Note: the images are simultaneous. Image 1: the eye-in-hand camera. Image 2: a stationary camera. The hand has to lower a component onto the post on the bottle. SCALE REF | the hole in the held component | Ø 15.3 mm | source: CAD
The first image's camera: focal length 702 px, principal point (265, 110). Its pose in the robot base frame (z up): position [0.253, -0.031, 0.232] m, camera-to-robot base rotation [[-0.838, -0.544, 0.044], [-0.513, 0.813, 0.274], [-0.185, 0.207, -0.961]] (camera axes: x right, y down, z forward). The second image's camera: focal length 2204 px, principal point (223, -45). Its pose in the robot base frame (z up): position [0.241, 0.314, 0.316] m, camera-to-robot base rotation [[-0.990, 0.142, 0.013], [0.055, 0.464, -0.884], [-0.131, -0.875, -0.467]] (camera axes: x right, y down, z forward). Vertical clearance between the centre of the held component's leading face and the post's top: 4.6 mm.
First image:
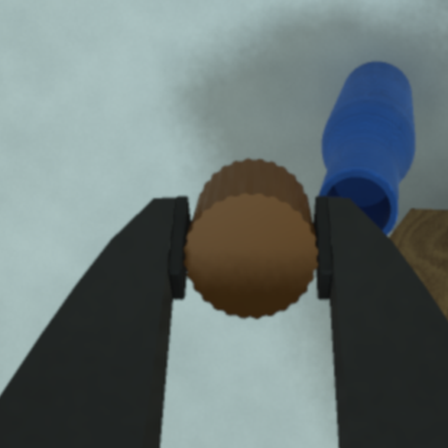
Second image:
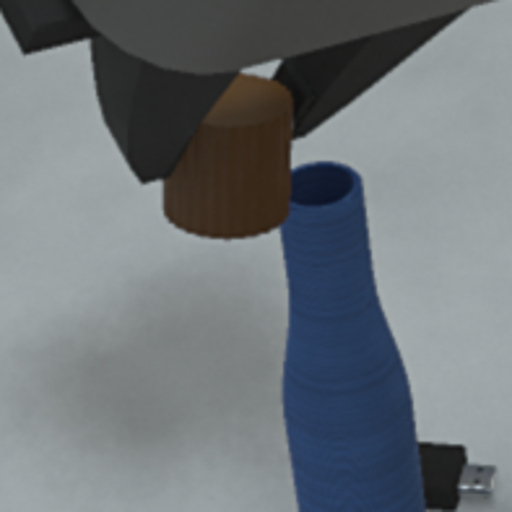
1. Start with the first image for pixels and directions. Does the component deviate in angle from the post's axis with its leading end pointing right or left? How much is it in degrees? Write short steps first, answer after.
Leading end at (253, 213)
10 mm back along its center line: (252, 233)
If it were straight, that would be at (241, 234)
The difference has a component of 10.2 px right
At about 6.0 px/mm, that's 10.2 / 6.0 = 1.7 mm
Its tail end leans asin(1.7 / 10) = 10° that way, so its leading end points left
Final answer: Left, 10°
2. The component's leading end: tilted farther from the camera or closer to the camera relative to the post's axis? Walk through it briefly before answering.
If it were straight, the component would be seen about 24° from end-on
It's seen about 20° from end-on
Its tail end leans 24 - 20 = 4° closer to the camera, so its leading end points farther from the camera
Final answer: Farther
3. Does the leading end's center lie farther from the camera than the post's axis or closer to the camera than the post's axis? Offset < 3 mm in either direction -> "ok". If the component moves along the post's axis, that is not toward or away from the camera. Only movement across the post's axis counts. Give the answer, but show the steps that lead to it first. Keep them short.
The first image: leading end at (253, 213), post at (356, 208)
The second image: leading end at (226, 209), post at (318, 185)
Let g be the gap along the axis, d the offset away from the first image's camera, and s the offset to the right in the first image
s ≈ -17.2 mm
In the first image it looks 4.3 mm out along the axis: 0.35 g + 0.92 d + 0.18 s = 4.3
In the second image it looks -1.9 mm out along the axis: 0.83 g - 0.54 d + 0.13 s = -1.9
Solving: g = 4.5 mm, d = 6.3 mm
Final answer: Farther
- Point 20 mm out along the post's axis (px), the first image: (349, 253)
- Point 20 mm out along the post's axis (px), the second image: (304, 83)
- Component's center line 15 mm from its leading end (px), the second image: (227, 125)
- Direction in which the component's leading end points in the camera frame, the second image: [-0.01, 0.93, 0.36]
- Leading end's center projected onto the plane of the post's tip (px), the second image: (229, 232)
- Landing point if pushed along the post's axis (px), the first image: (258, 204)
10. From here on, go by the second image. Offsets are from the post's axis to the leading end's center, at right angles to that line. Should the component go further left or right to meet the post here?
right
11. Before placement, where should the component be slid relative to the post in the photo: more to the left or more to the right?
It should be slid more to the right.
